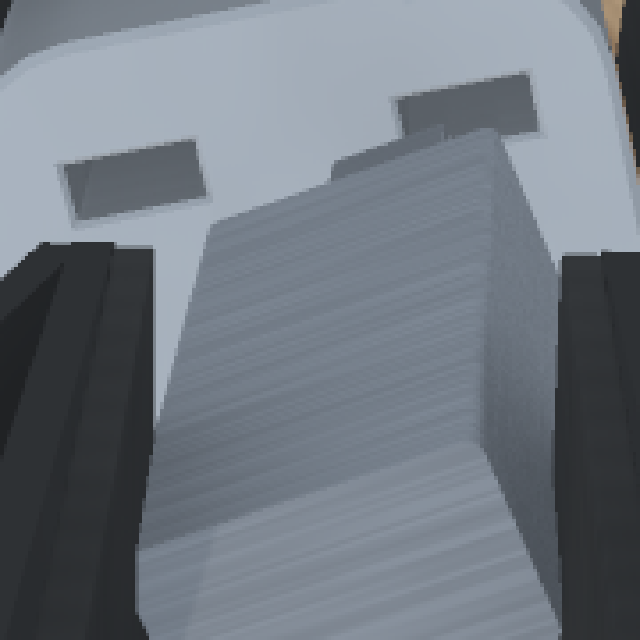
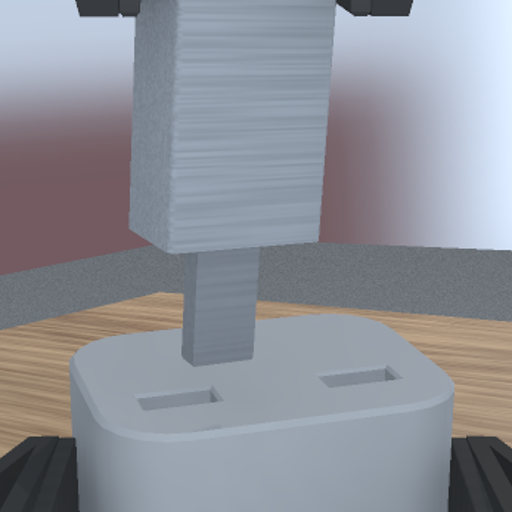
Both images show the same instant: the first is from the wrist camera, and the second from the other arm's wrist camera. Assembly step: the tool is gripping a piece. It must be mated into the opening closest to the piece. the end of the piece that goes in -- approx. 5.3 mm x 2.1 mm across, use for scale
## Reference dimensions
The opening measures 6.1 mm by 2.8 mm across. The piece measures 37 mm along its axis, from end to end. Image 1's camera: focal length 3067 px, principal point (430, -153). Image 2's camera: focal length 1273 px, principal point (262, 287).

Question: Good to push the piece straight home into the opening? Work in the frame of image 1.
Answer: Not yet. Swing the piece's tail end 3° right, pivoting on its tip. Turn it 10° clockwise, as seen from its tail end. Move the piece 3.2 mm right and 1.0 mm towards the camera. Then push it straight in.
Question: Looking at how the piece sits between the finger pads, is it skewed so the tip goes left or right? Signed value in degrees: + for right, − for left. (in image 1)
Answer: 3
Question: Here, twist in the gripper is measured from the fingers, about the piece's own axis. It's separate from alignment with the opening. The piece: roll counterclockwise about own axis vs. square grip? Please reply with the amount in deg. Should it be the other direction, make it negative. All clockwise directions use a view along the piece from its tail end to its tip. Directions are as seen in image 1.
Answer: 23
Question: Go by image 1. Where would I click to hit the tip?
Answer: (397, 161)
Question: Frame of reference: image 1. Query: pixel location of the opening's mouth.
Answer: (468, 116)
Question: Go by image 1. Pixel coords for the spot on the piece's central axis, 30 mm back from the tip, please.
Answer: (353, 498)
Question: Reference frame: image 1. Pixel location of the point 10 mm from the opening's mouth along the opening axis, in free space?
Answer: (474, 203)
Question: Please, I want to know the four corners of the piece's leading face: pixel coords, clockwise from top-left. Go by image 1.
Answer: (332, 160), (444, 121), (462, 162), (350, 201)
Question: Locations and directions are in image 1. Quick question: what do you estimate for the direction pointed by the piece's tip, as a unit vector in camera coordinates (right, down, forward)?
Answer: [0.04, -0.29, 0.96]
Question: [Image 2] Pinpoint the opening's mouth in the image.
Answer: (178, 397)
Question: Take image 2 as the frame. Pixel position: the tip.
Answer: (217, 359)
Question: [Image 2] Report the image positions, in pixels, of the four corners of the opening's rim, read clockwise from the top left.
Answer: (136, 395), (210, 386), (220, 400), (144, 409)
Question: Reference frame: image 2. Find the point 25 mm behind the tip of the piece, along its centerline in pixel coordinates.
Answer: (233, 39)
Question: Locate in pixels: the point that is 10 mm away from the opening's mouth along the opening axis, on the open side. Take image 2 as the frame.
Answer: (176, 276)
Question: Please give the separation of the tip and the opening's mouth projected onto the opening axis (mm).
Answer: 2.7 mm
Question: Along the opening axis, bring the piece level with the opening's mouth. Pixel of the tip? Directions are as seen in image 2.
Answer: (217, 391)
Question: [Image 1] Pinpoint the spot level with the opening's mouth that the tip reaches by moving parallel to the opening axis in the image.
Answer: (397, 138)
